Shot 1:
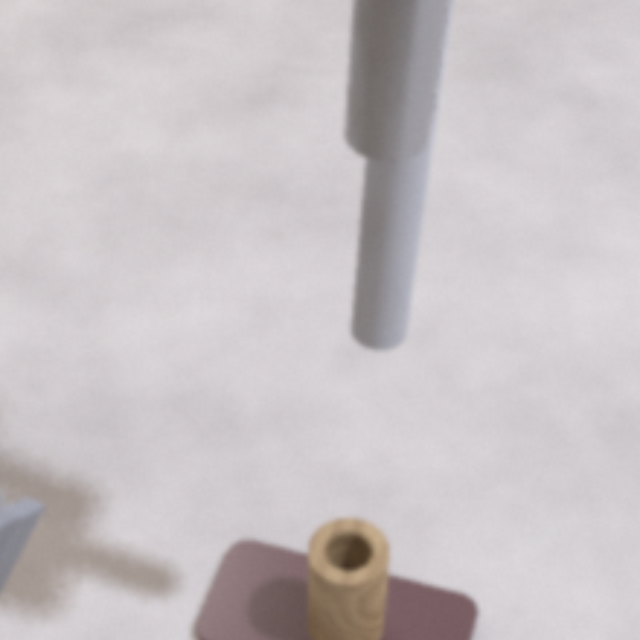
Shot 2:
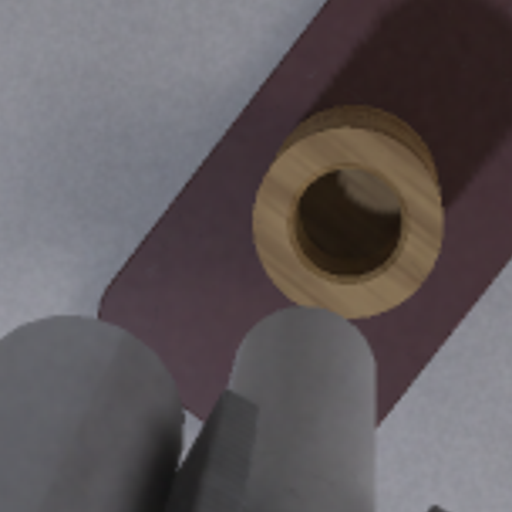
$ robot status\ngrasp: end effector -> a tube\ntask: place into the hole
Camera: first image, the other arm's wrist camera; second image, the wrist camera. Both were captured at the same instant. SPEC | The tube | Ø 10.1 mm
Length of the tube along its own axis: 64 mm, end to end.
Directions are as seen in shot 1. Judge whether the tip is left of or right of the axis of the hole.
right
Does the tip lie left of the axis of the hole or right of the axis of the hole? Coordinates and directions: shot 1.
right
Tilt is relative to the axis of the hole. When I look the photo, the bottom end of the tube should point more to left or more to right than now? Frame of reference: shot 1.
right
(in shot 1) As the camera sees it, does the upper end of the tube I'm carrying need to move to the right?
No
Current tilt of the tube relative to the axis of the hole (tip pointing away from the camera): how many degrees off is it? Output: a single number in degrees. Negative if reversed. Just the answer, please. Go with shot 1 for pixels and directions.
-1
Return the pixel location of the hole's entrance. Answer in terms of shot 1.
(348, 550)
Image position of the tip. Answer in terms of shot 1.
(379, 330)
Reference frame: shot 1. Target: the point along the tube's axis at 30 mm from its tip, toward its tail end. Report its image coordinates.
(395, 184)
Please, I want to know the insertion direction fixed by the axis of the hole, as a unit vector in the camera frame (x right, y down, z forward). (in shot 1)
[-0.01, 0.55, 0.83]
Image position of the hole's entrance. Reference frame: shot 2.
(348, 223)
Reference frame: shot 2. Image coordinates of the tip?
(304, 376)
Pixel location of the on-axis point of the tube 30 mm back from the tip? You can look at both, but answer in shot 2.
(290, 487)
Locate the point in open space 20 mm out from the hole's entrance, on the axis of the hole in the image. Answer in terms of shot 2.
(343, 249)
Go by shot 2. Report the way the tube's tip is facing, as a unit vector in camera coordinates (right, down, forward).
[0.02, -0.18, 0.98]
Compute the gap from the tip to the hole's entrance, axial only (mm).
67.1 mm
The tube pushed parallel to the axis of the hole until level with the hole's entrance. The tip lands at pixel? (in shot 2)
(329, 255)
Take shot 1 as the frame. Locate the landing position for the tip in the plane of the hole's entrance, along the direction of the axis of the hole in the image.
(364, 552)
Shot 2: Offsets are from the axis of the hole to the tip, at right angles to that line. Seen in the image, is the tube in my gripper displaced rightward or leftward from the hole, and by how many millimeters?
Leftward, 1.8 mm
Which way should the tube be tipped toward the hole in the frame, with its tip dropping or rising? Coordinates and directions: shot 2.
dropping
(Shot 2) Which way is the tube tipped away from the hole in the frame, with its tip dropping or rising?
rising
